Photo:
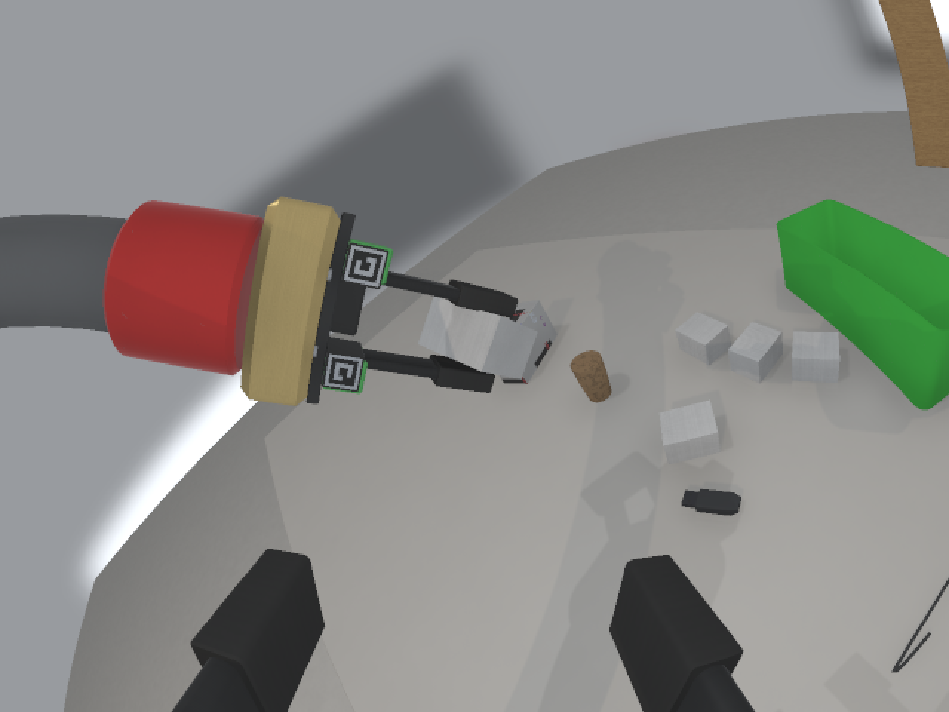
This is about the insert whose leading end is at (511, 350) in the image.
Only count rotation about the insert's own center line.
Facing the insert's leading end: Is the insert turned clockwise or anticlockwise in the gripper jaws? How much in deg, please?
9° clockwise
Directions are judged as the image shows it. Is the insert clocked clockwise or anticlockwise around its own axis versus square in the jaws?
Clockwise
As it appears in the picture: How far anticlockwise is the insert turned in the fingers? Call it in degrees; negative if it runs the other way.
-9
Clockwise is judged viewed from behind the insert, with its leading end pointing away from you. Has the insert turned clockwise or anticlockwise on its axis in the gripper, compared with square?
Anticlockwise
